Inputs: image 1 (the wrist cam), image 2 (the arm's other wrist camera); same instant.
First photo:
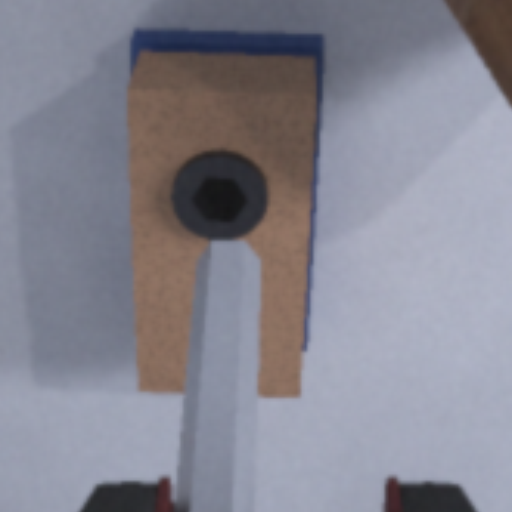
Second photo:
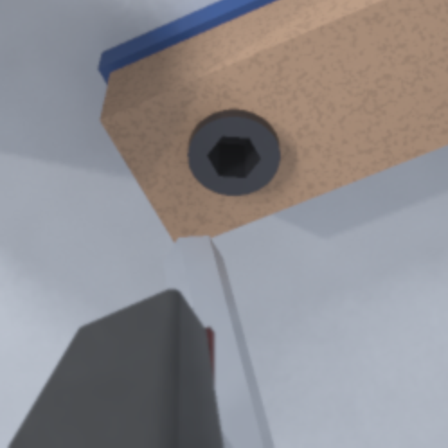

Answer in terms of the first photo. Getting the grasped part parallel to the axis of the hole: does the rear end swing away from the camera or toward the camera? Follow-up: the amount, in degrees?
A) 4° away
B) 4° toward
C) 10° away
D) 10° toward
D
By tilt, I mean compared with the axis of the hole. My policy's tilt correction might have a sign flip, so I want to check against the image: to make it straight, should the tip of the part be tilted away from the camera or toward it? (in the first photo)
The tip should be tilted away from the camera.
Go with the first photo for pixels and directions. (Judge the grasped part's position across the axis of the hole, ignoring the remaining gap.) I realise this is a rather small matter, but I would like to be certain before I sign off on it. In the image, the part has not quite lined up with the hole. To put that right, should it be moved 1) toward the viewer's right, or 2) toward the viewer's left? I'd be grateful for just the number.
2
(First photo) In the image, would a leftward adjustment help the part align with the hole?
Yes
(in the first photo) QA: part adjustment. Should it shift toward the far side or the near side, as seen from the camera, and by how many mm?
Far side, 5.5 mm
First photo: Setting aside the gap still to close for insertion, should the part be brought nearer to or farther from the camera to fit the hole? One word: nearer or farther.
farther
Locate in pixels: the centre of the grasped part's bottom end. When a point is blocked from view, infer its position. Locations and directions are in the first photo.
(229, 258)
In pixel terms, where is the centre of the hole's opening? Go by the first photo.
(219, 200)
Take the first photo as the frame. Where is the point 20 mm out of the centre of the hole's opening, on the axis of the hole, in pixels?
(212, 267)
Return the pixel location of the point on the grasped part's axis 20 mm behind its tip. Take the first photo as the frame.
(222, 369)
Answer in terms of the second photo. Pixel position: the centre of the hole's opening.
(234, 157)
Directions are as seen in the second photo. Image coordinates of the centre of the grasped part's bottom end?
(192, 257)
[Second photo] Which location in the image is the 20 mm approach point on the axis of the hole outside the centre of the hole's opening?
(234, 233)
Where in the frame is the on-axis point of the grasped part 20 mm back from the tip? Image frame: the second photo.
(213, 350)
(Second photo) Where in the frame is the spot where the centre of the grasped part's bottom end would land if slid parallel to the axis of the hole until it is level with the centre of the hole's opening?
(198, 156)
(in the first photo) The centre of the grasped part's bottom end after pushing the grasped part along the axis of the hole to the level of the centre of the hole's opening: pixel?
(236, 170)
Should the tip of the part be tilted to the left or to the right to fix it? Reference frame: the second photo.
The tip should be tilted to the right.
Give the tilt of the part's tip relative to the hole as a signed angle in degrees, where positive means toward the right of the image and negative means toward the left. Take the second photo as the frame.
-9°
